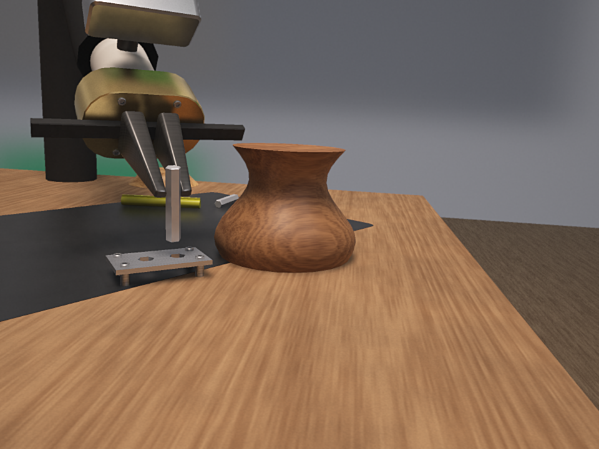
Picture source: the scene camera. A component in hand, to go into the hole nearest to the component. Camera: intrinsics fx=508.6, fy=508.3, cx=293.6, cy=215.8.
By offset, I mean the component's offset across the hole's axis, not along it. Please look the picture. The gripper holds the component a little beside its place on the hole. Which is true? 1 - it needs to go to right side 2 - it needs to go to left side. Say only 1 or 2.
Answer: 1
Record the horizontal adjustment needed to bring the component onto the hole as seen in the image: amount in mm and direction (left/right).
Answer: 2.3 mm right
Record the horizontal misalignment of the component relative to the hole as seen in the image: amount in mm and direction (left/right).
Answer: 2.3 mm left
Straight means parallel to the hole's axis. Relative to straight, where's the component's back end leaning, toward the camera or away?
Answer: It's leaning toward the camera.
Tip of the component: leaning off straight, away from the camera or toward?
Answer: Away
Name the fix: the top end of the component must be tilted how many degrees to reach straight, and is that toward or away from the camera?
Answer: 7.3 degrees away from the camera
